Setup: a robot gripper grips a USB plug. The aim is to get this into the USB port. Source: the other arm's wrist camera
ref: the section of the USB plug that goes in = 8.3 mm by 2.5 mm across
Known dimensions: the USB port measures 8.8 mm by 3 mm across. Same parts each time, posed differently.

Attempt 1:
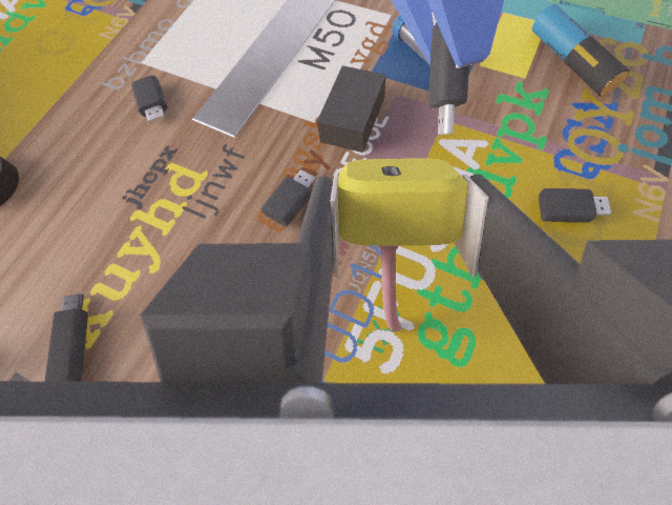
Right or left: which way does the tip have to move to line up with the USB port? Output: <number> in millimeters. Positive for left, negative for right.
13.3

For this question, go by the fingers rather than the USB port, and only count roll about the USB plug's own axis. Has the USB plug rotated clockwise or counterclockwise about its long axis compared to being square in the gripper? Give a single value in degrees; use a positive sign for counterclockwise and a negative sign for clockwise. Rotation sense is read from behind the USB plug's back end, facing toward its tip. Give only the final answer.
0

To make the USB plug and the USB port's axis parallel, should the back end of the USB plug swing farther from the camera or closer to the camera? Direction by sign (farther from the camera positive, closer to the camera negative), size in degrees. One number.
-10
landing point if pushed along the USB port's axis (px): [442, 169]

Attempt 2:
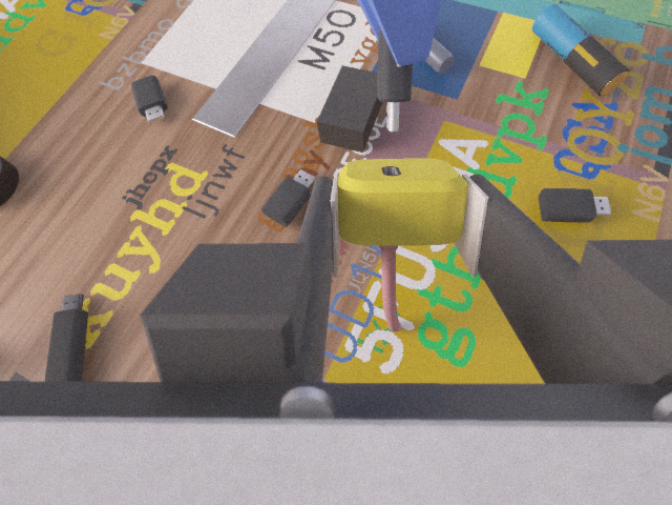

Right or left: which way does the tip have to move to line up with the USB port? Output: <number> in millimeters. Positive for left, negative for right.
0.0

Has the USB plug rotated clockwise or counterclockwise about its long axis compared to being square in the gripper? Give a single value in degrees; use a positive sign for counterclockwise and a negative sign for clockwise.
0

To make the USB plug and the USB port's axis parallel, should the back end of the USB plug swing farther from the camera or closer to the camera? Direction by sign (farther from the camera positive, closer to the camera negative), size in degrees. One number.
0
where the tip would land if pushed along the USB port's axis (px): [391, 171]

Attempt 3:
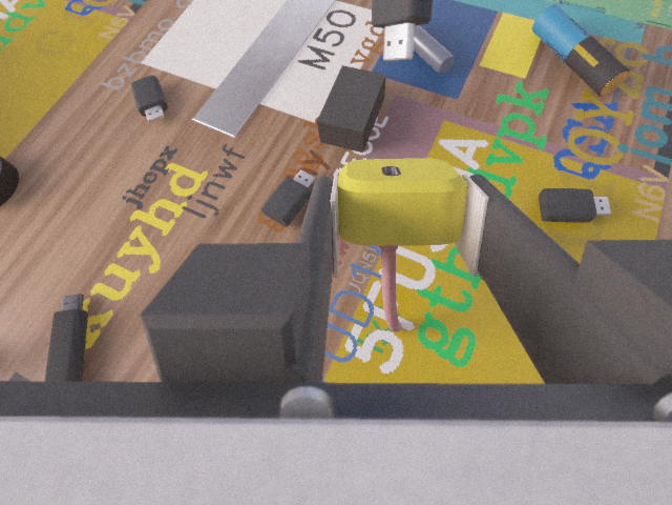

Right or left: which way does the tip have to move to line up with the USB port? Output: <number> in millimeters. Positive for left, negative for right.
0.7

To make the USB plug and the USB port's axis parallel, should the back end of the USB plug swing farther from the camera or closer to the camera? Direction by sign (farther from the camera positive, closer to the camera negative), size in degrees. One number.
-4
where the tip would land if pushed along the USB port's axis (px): [393, 174]
